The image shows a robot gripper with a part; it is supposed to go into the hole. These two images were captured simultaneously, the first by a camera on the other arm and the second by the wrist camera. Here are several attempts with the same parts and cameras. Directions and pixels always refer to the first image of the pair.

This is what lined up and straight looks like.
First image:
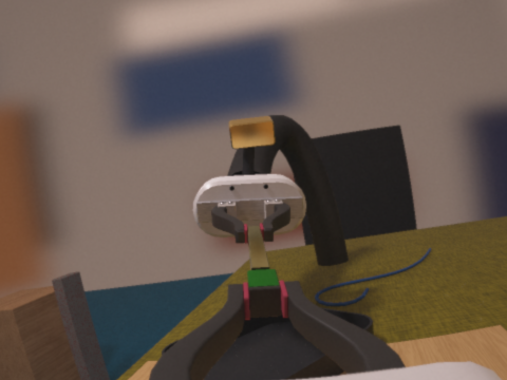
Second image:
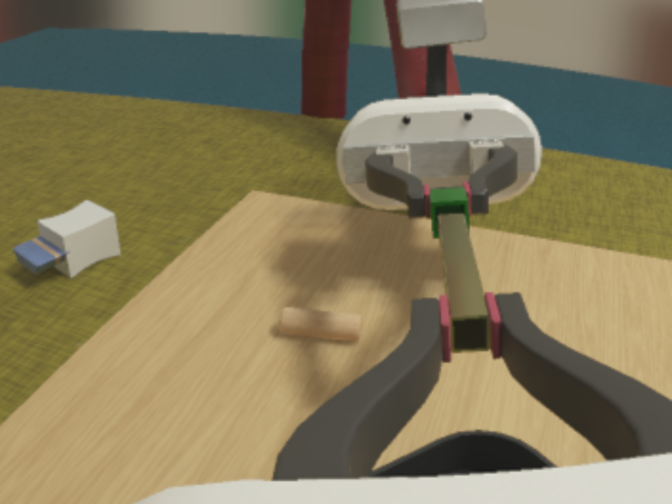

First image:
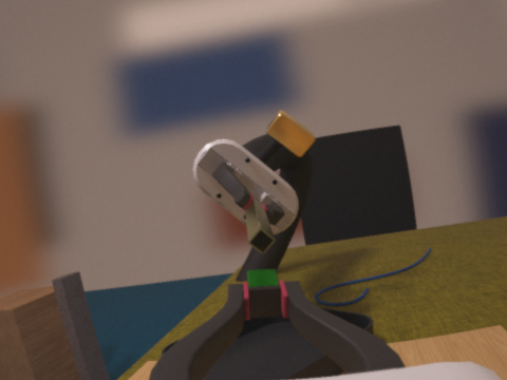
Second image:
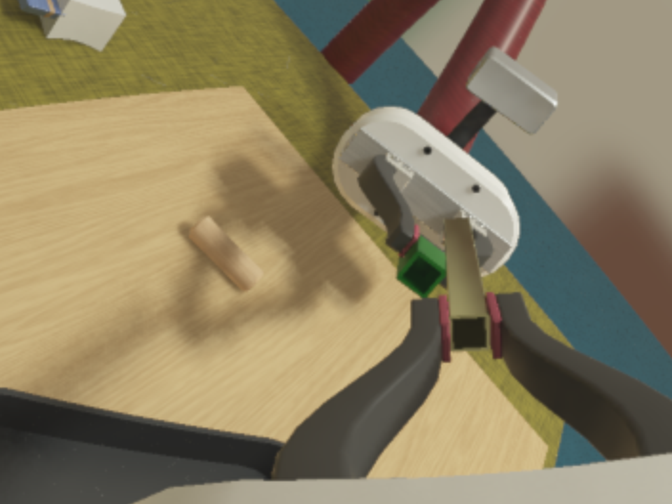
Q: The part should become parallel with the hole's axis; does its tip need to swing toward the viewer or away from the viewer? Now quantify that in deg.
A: 0 deg
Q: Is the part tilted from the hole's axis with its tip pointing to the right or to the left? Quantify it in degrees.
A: 0 deg
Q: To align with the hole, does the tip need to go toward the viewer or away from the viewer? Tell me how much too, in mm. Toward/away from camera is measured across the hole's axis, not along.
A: Away, 22.1 mm
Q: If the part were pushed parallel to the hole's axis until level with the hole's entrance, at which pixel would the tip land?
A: (261, 241)
